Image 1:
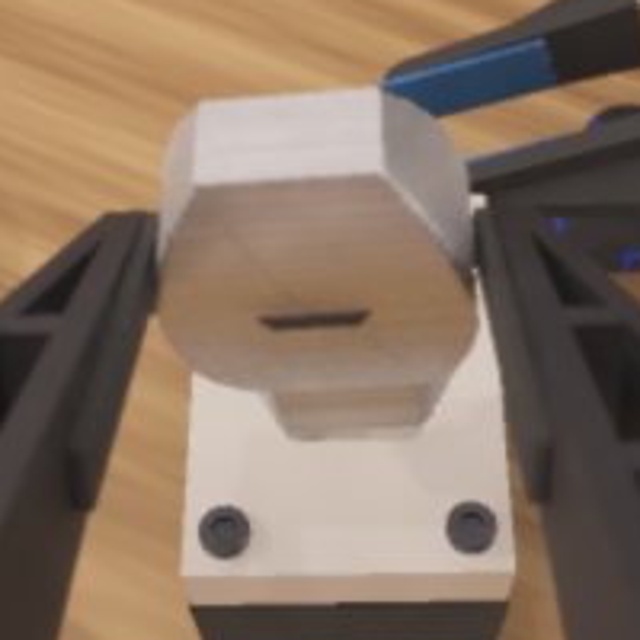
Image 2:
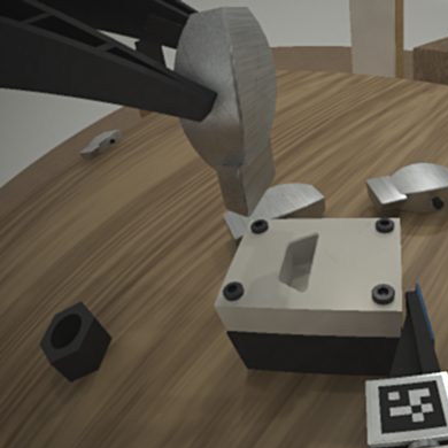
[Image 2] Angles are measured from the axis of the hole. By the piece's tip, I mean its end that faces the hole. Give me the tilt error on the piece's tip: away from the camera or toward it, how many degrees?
Toward the camera, 5°

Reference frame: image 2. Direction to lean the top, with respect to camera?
Toward the camera.

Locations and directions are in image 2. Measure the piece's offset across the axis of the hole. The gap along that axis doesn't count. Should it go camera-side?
Yes.

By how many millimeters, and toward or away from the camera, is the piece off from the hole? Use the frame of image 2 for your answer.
4 mm away from the camera.

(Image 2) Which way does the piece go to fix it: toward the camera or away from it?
Toward the camera, 4 mm.

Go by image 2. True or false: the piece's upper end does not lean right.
false

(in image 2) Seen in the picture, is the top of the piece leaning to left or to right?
right

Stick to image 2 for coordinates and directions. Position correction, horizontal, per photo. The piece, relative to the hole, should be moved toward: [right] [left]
Right
